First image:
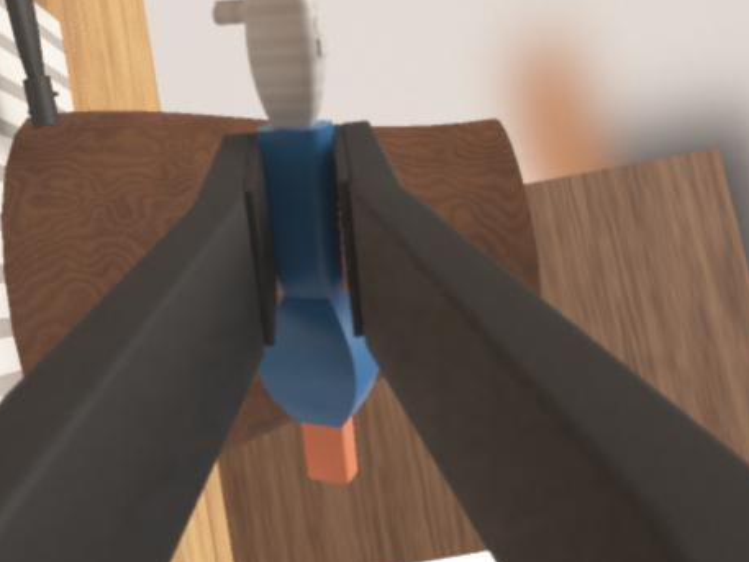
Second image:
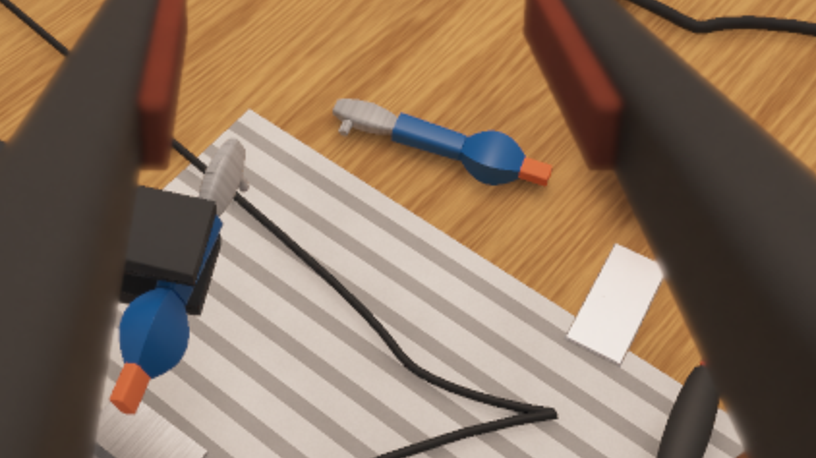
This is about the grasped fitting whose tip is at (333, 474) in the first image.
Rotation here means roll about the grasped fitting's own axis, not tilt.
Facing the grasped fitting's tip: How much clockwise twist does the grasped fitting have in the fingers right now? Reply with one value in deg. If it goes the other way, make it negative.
-25
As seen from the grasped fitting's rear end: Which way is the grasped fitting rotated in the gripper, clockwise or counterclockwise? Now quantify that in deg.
Clockwise, 25°
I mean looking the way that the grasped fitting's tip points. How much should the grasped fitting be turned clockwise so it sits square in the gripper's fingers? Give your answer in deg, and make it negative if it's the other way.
-25
